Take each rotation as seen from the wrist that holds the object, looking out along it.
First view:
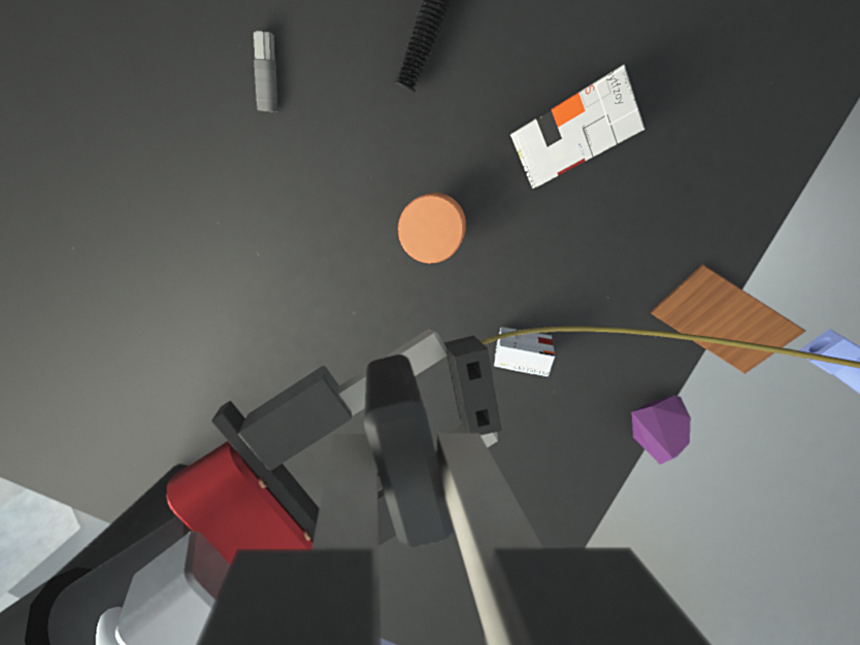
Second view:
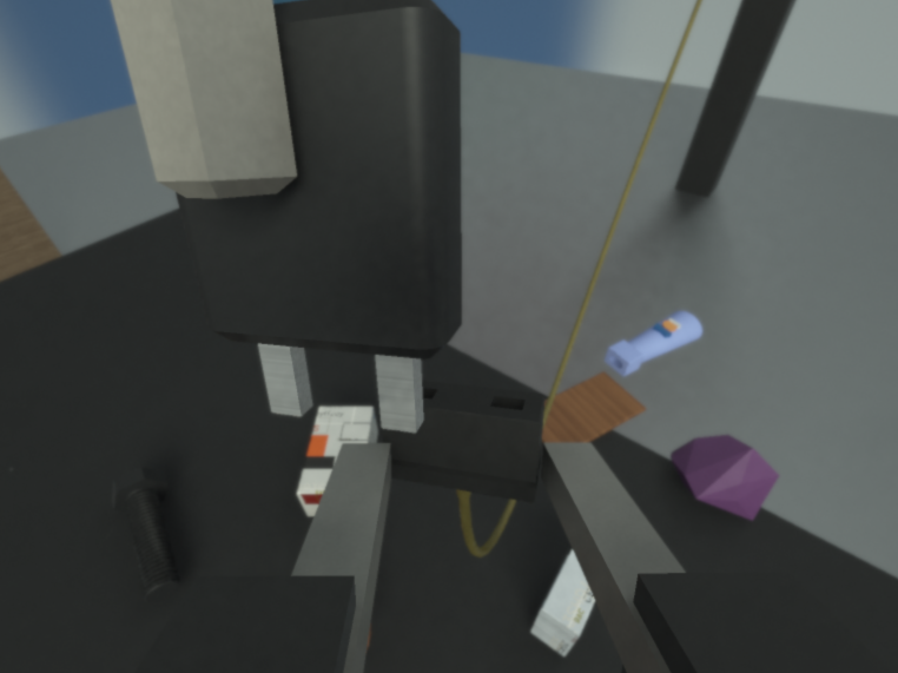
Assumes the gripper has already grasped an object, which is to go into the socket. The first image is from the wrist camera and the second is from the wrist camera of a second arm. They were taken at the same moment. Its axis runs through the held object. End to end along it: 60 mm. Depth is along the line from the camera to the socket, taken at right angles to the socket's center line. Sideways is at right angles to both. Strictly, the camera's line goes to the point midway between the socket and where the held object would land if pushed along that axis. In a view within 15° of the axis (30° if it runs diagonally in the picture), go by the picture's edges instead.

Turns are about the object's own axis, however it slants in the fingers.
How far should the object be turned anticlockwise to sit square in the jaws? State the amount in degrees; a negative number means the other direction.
-14
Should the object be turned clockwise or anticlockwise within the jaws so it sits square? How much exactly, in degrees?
clockwise, 14°
